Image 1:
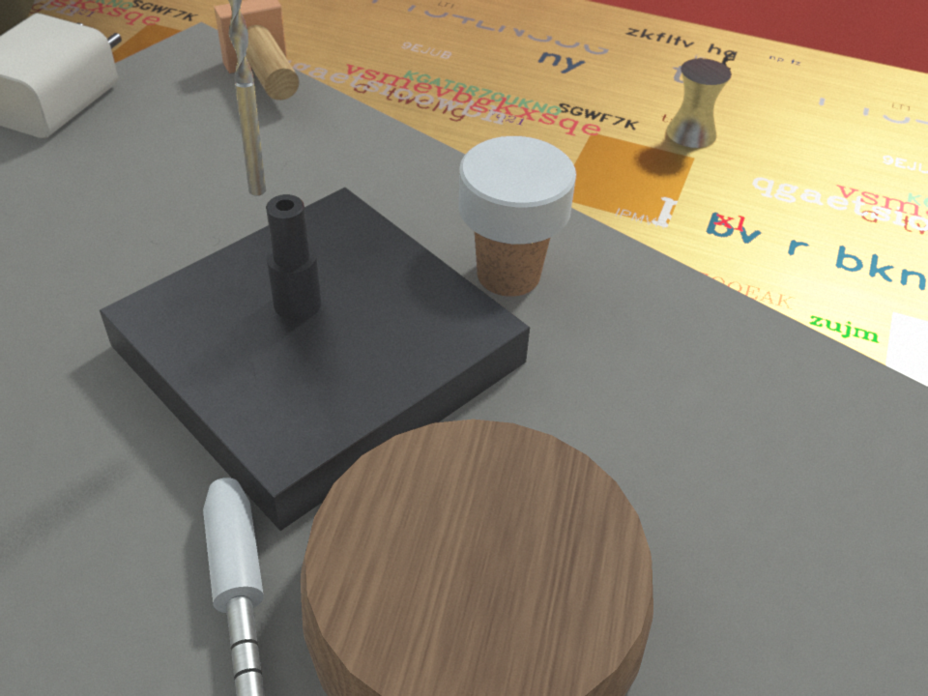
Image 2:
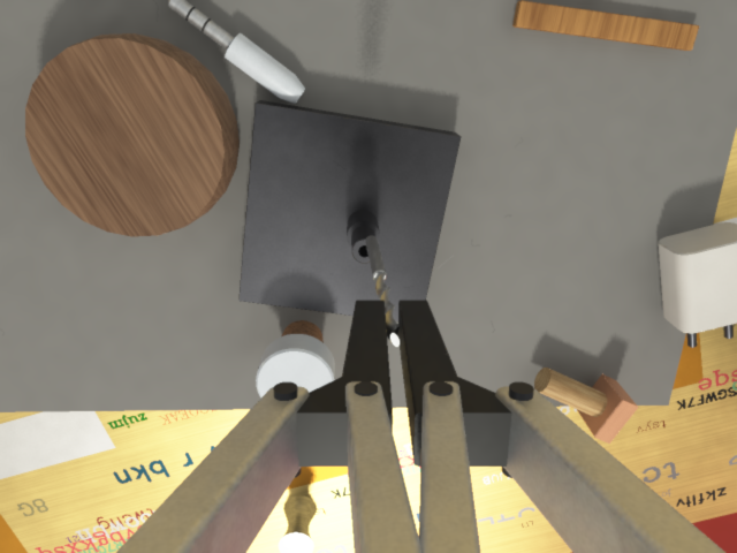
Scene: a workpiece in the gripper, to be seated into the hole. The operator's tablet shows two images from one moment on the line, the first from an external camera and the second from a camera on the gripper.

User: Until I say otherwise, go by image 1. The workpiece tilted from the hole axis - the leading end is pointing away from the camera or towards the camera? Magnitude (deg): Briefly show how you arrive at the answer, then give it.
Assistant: If it were straight, the workpiece would be seen about 53° from end-on
It's seen about 58° from end-on
Its rear end leans 58 - 53 = 5° away from the camera, so its leading end points towards the camera
=> Towards, 5°
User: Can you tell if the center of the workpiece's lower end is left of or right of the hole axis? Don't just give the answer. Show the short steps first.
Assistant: Leading end at (257, 192), hole at (284, 205)
Gap along the axis ≈ 7.3 mm
Pushed straight in, it lands at (260, 213)
Its miss has a component of 25.0 px left
Scale that way ≈ 3.66 px/mm
Offset = 25.0 / 3.66 = 6.8 mm
=> Left
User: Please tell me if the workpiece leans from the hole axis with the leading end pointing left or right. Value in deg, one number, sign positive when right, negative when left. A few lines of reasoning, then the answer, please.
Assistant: Leading end at (257, 192)
50 mm back along its center line: (235, 11)
If it were straight, that would be at (231, 20)
The difference has a component of 5.5 px right
At about 4.33 px/mm, that's 5.5 / 4.33 = 1.3 mm
Its rear end leans asin(1.3 / 50) = 1° that way, so its leading end points left
=> -1
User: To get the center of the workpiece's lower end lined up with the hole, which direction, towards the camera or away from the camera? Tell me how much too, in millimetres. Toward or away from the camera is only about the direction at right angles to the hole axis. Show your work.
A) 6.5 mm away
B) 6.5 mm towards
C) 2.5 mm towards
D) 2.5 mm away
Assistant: Image 1: leading end at (257, 192), hole at (284, 205)
Image 2: leading end at (371, 240), hole at (364, 251)
Let g be the gap along the axis, d the offset away from image 1's camera, and s the offset to the right in image 1
s ≈ -6.8 mm
In image 1 it looks 4.2 mm out along the axis: 0.79 g + 0.62 d + 0.01 s = 4.2
In image 2 it looks 2.9 mm across the axis (right is positive): 0.72 d - 0.69 s = 2.9
Solving: g = 7.4 mm, d = -2.5 mm
=> D
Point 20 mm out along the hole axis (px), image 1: (277, 145)
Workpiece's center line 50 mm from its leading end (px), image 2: (385, 301)
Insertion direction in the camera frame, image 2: [-0.03, -0.36, 0.93]
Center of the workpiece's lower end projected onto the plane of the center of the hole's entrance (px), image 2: (370, 235)
